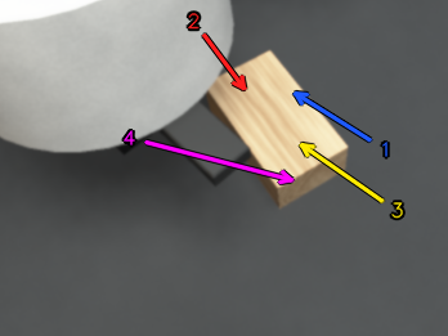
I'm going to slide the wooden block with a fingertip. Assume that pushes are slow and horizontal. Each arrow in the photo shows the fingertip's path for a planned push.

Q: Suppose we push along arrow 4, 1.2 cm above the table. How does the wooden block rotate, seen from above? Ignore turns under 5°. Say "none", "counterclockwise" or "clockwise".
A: counterclockwise
